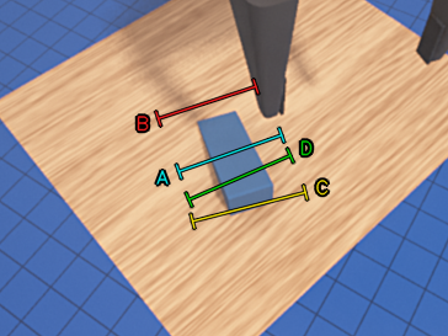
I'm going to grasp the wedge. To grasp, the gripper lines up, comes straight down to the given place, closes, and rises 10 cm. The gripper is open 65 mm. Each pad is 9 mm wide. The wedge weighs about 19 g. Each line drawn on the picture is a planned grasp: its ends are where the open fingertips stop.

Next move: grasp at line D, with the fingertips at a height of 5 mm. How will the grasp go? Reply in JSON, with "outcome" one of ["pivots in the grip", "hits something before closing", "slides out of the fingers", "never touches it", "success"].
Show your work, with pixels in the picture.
Open fingertips: (189, 199) and (290, 155)
Way in: clear.
The fingers overlap it by 12 mm from their tips.
Width at the pads: 26 mm
Once gripped, the pads press on it about 5° from head-on.
Weight: about 19 g
Center of mass: (237, 166), 6 mm horizontally from the middle of where it's gripped
The pads can hold that.
Answer: {"outcome": "success"}
